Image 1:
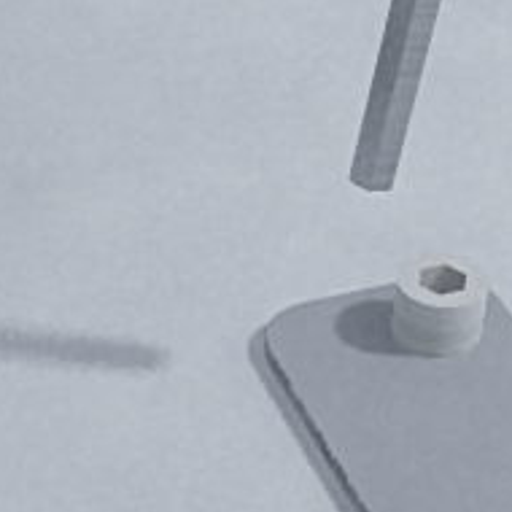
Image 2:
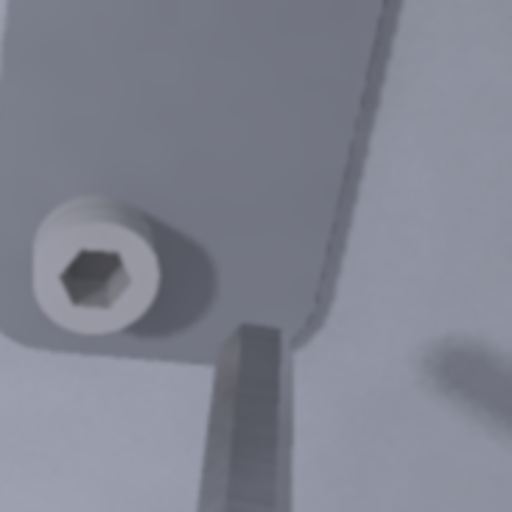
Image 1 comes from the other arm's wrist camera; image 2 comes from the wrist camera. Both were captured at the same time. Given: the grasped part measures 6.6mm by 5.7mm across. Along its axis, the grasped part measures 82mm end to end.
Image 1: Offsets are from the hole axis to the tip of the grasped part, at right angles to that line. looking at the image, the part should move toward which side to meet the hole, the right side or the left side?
the right side

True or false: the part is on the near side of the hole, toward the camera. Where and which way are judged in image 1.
True

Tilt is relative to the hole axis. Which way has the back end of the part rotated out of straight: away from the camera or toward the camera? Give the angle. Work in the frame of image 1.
Away from the camera, 3°

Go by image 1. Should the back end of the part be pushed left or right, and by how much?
Left, 8°
